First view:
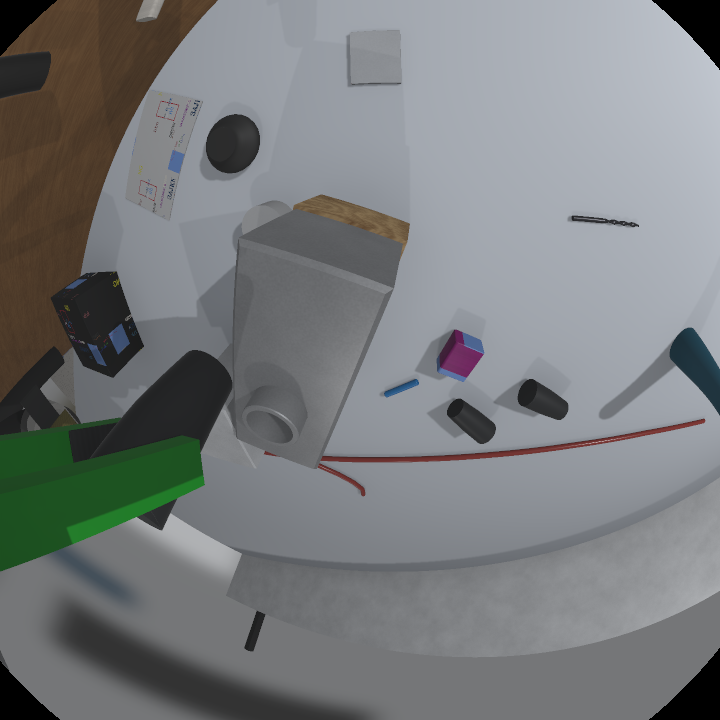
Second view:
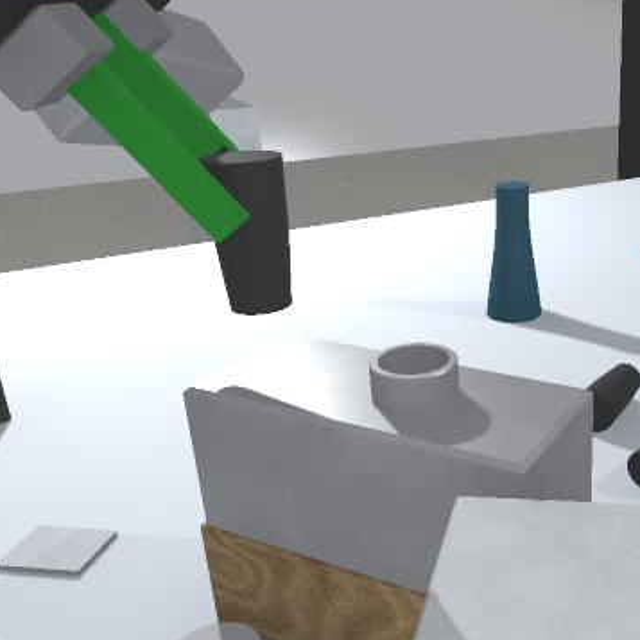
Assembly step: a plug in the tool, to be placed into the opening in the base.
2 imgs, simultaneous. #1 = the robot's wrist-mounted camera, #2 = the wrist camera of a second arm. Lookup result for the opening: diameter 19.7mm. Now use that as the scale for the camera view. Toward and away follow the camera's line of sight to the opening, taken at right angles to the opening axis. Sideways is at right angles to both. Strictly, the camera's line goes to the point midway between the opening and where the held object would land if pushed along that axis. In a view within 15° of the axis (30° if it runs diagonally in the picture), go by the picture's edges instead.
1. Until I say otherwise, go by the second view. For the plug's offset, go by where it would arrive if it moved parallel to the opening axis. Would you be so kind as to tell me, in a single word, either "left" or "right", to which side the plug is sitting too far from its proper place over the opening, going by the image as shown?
left
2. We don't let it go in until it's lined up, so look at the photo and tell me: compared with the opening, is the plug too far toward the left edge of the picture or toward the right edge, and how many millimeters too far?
Toward the left edge, 39 mm
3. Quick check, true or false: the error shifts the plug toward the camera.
False
